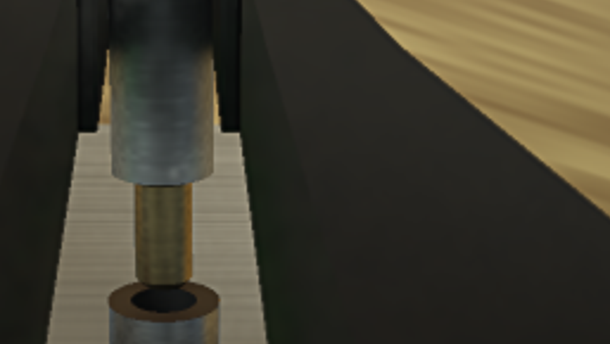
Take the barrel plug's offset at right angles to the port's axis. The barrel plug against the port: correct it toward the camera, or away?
toward the camera
